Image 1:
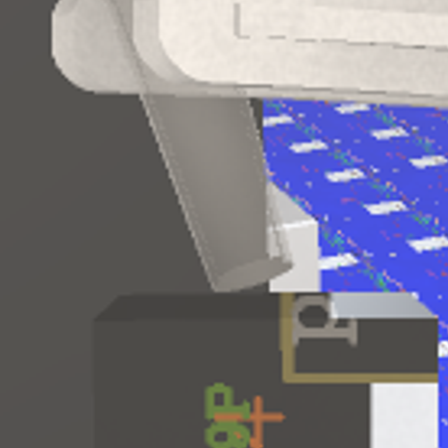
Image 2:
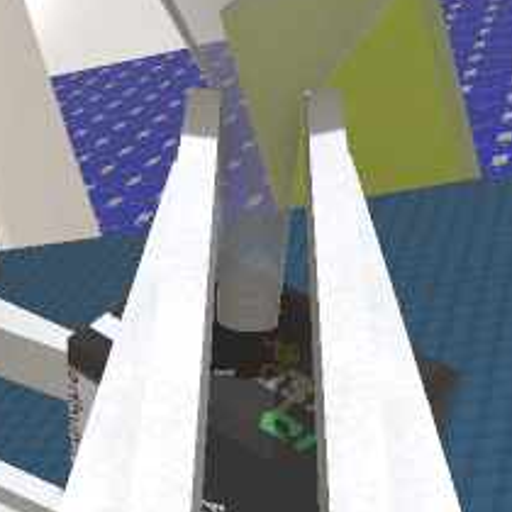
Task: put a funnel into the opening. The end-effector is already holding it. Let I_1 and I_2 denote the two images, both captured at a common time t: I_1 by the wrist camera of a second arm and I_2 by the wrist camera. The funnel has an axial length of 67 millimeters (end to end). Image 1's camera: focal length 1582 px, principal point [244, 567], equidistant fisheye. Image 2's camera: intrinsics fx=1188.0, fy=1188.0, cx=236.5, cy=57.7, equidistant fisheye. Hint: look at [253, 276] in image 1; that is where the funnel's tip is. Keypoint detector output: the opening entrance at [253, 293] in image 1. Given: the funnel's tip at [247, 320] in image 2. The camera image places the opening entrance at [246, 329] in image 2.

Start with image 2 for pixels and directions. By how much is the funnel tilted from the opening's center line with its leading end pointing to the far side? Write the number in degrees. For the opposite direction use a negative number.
-21
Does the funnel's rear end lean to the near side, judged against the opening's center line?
no
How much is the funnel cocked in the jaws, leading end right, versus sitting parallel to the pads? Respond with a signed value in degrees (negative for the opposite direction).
-4
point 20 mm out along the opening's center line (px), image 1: [251, 88]
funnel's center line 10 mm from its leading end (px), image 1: [222, 179]
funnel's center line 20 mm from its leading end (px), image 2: [257, 179]
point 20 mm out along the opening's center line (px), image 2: [257, 214]
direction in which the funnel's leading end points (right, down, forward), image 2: [-0.06, 0.99, 0.15]
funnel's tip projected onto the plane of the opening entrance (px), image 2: [246, 329]
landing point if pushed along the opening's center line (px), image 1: [253, 293]
